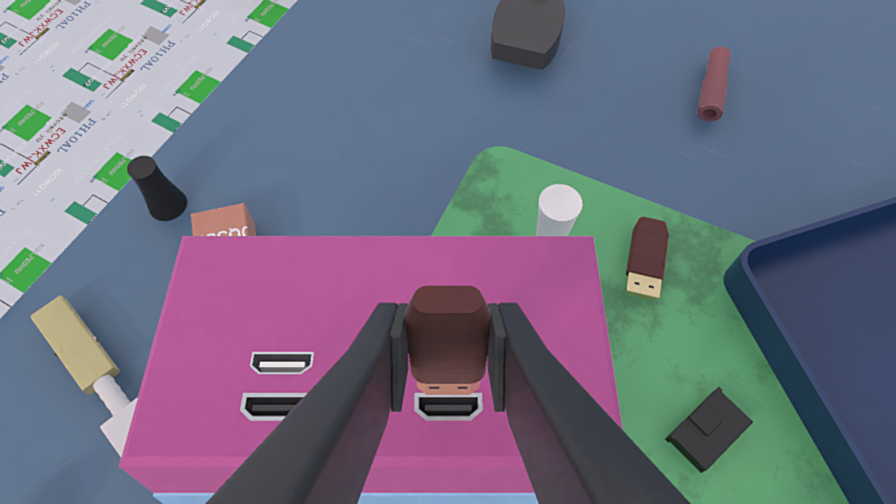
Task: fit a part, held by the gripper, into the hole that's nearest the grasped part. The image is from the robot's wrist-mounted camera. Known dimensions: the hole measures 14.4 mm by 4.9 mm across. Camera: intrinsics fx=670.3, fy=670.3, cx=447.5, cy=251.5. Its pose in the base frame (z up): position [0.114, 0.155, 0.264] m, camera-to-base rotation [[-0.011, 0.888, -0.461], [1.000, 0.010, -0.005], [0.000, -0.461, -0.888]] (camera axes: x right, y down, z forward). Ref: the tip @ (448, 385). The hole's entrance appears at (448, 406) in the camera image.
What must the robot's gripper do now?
It's lined up and straight, so push it straight in.

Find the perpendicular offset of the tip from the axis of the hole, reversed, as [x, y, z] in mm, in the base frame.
[0.0, 0.0, 0.0]

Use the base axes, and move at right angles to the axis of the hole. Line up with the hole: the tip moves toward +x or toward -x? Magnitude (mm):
0.0 mm

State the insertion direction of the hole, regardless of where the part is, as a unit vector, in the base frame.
[0.13, 0.00, -0.99]

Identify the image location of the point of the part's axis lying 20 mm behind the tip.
(448, 345)

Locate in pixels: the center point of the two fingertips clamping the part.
(448, 336)

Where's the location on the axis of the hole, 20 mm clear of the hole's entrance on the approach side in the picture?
(448, 371)

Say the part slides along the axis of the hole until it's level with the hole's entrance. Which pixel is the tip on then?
(448, 406)

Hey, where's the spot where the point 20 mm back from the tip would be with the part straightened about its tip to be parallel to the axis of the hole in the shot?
(448, 345)

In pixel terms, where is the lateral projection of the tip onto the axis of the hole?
(448, 385)

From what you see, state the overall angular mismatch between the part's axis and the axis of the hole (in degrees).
0
